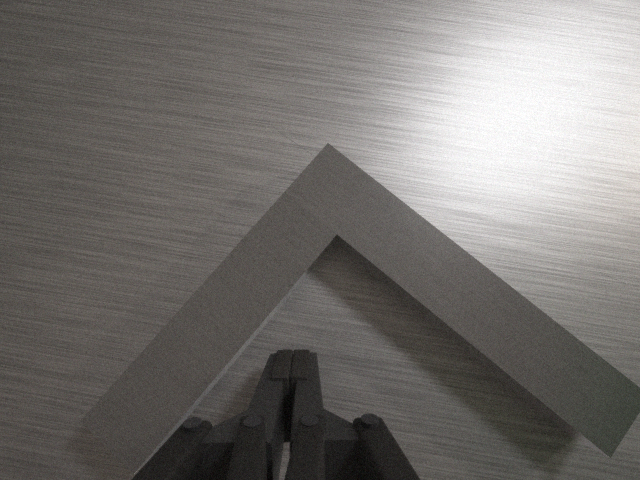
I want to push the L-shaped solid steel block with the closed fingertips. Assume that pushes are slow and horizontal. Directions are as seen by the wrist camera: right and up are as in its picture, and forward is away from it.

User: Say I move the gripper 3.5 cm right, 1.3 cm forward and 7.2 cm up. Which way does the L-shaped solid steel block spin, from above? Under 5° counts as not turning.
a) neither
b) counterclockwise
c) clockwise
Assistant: c

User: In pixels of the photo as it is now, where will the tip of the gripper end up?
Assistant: (380, 193)

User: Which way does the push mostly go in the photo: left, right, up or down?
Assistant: up

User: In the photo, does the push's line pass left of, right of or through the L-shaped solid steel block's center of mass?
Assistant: Left of it

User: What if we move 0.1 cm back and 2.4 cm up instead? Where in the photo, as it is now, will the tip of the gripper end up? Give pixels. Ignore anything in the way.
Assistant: (294, 314)

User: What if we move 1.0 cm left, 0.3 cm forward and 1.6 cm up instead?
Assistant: (268, 333)

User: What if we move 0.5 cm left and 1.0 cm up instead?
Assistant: (279, 351)

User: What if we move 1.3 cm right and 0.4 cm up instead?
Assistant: (327, 367)

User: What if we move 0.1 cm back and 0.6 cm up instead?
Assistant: (293, 363)
